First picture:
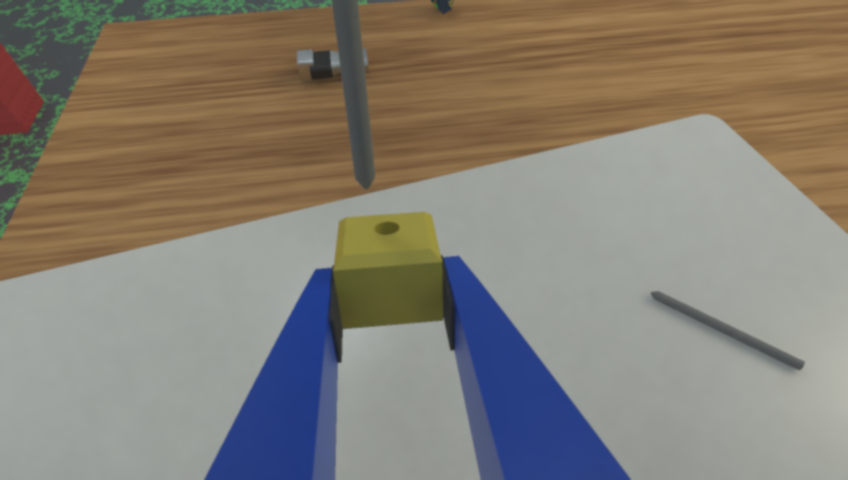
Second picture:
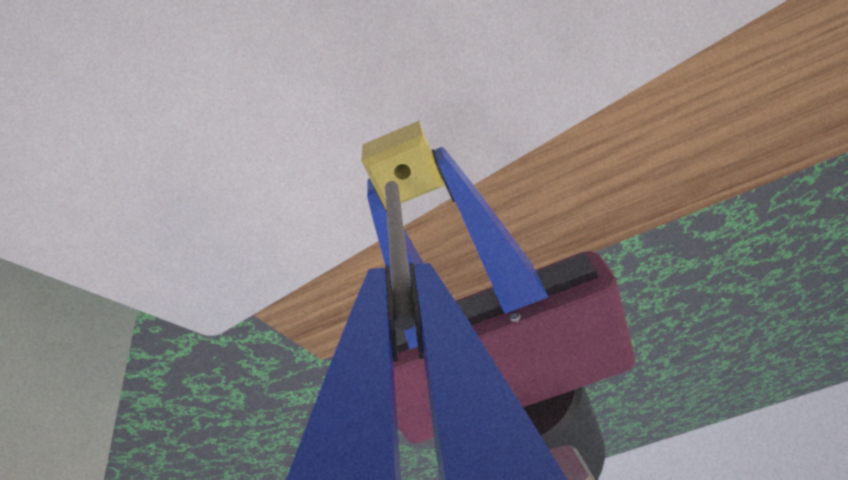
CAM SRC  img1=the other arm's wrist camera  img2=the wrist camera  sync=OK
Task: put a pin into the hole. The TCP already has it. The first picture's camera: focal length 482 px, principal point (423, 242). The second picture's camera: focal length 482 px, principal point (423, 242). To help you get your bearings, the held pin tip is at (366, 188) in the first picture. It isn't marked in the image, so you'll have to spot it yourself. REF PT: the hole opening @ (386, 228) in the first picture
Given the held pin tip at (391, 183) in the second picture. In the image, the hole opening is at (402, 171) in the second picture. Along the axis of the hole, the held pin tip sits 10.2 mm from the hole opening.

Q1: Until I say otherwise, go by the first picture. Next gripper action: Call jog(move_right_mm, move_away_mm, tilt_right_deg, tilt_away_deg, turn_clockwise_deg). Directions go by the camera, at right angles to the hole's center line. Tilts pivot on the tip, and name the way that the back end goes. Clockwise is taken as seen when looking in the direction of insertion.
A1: jog(3.9, -1.9, 0, 4, 0)
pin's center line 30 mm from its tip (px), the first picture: (350, 54)
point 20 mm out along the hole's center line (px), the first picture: (380, 149)
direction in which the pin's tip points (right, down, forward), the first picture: [0.03, 0.81, 0.59]
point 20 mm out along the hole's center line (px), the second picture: (405, 195)
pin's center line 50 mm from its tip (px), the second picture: (399, 271)
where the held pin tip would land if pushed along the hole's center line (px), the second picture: (390, 171)
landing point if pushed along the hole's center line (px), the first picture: (370, 225)
